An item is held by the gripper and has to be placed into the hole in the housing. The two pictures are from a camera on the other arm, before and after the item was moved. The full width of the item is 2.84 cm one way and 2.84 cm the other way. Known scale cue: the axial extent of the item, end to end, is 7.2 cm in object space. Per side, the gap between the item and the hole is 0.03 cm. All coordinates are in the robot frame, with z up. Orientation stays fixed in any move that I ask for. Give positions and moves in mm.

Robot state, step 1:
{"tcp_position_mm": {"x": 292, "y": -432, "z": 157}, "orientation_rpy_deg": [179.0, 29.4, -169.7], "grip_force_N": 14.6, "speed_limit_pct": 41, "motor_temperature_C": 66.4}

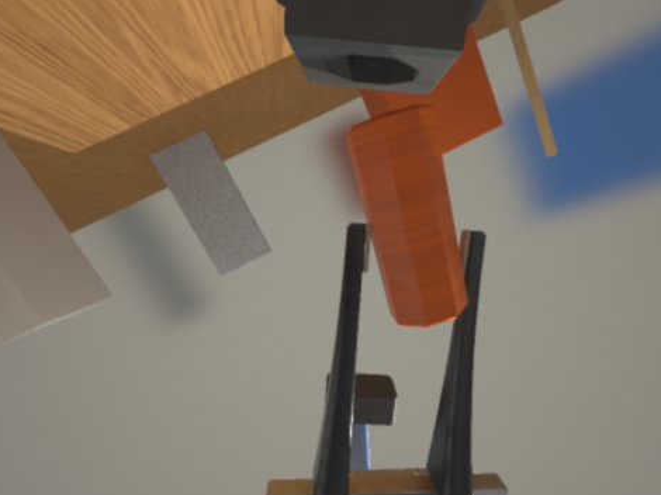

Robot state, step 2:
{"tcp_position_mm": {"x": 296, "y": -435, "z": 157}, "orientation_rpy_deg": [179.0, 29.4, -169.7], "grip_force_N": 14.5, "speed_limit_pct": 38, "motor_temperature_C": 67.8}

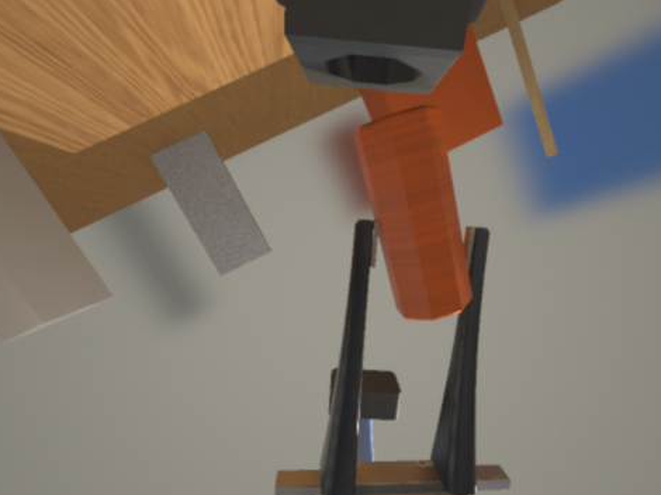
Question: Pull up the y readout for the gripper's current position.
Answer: -435

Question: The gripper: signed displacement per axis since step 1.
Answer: {"x": 4, "y": -3, "z": 0}
